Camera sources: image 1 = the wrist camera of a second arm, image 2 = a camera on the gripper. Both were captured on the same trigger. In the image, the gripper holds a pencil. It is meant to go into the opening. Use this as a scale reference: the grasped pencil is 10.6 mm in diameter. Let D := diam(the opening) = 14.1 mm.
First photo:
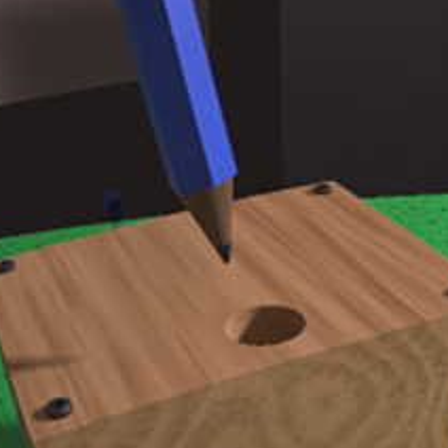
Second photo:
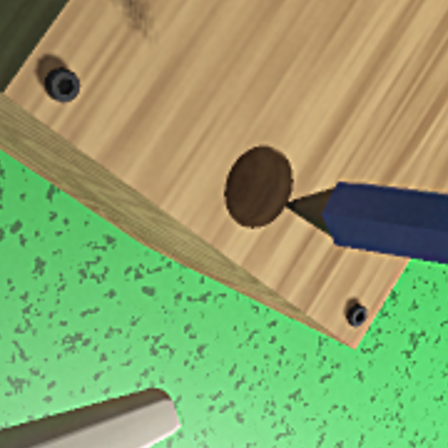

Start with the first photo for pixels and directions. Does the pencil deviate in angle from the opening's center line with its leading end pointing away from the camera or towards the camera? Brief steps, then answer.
If it were straight, the pencil would be seen about 64° from end-on
It's seen about 69° from end-on
Its tail end leans 69 - 64 = 5° away from the camera, so its leading end points towards the camera
So: towards
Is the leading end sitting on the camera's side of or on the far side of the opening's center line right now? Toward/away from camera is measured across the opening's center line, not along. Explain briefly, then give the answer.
The first photo: leading end at [227, 262], opening at [265, 324]
The second photo: leading end at [288, 205], opening at [259, 187]
Let g be the gap along the axis, d the offset away from the first photo's camera, and s the offset to the right in the first photo
s ≈ -5.5 mm
In the first photo it looks 10.3 mm out along the axis: 0.87 g + 0.5 d + 0.01 s = 10.3
In the second photo it looks 0.8 mm across the axis (down is positive): -0.83 d + 0.56 s = 0.8
Solving: g = 14.6 mm, d = -4.7 mm
So: camera's side
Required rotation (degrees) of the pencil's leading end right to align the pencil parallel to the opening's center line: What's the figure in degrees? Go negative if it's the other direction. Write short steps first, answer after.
Leading end at [227, 262]
30 mm back along its center line: [175, 81]
If it were straight, that would be at [216, 77]
The difference has a component of 41.2 px left
At about 6.97 px/mm, that's 41.2 / 6.97 = 5.9 mm
Its tail end leans asin(5.9 / 30) = 11° that way, so its leading end points right
So: -11
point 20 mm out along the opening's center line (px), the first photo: [259, 217]
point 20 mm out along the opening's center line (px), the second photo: [345, 223]
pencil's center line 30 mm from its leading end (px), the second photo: [428, 225]
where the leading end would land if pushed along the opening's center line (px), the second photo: [225, 178]
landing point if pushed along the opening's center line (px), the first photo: [234, 341]
